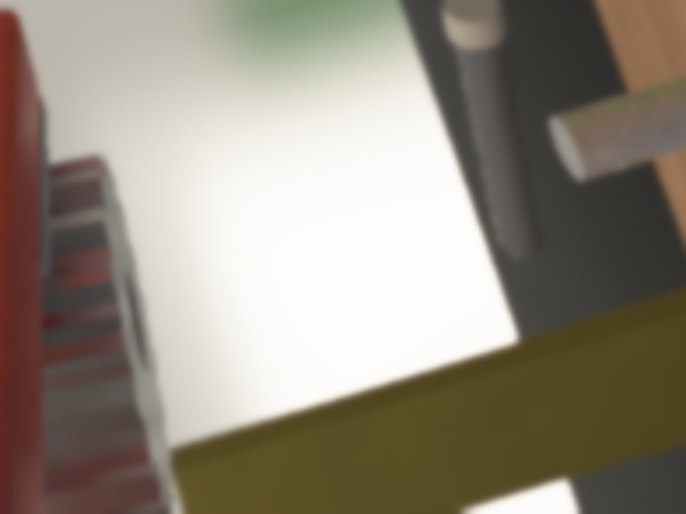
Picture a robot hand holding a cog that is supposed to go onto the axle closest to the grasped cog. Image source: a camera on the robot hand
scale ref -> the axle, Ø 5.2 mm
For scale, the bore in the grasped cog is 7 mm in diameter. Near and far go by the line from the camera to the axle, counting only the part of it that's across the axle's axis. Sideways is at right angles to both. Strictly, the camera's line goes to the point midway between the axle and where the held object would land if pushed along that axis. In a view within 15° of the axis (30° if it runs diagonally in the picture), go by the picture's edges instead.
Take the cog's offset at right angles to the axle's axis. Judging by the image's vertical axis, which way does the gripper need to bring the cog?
Up
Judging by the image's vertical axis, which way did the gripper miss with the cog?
Down
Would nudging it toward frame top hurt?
No
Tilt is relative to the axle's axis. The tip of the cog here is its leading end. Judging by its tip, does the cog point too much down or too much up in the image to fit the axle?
down
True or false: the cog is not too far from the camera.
True
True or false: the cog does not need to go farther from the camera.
False
